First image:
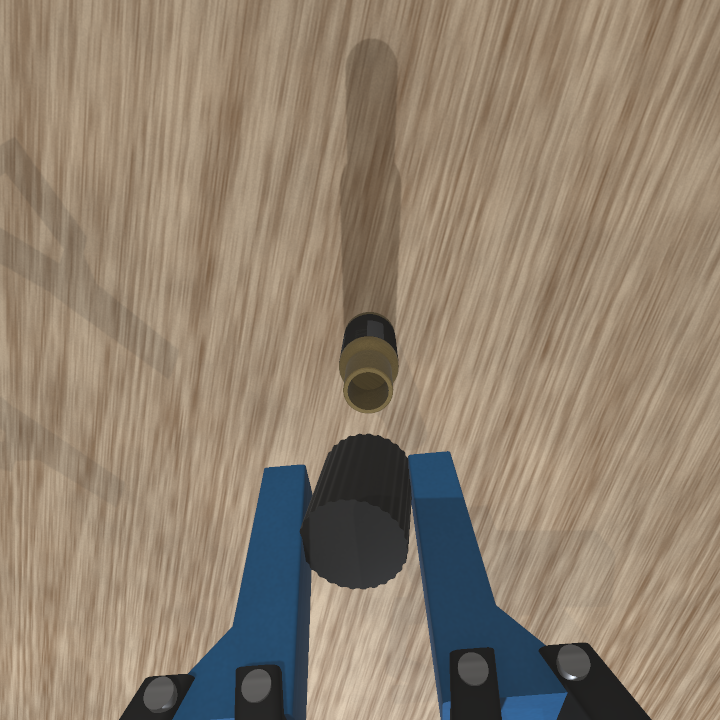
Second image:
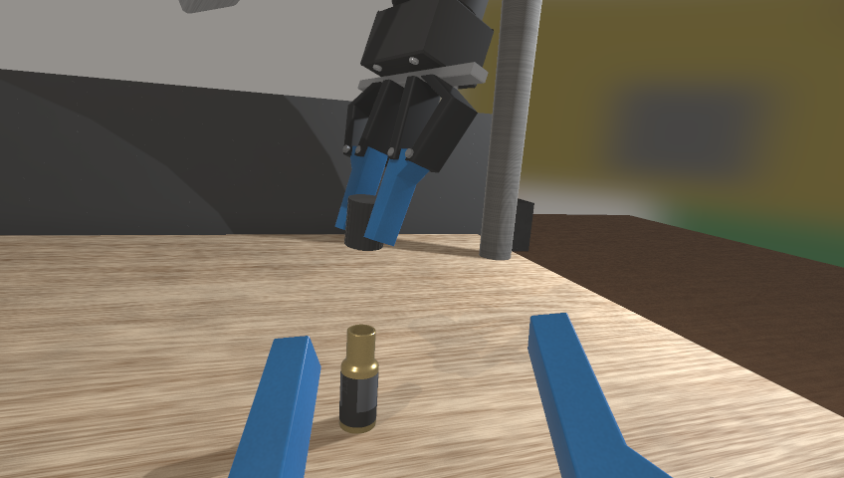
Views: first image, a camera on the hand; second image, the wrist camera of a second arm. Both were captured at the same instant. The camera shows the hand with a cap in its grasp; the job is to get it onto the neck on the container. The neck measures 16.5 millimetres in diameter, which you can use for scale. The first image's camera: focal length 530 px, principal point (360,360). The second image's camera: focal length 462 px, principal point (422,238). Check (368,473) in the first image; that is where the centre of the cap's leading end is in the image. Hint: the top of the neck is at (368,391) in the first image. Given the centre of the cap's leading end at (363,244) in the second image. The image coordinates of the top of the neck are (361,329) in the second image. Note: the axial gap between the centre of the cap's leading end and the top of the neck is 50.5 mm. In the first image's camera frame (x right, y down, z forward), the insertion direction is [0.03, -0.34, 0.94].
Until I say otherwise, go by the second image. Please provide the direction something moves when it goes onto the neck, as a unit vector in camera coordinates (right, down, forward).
[-0.07, 0.97, 0.22]
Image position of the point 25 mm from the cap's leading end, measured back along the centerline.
(368,200)
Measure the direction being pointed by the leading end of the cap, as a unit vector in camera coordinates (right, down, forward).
[-0.13, 0.95, 0.30]
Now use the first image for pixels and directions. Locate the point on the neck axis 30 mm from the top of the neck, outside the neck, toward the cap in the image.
(367,434)
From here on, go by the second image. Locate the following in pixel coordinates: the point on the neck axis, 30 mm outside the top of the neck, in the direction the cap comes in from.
(363,280)
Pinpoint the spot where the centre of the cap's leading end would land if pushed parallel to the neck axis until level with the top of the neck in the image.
(360,329)
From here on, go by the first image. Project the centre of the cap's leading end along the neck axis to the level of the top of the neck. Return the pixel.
(369,389)
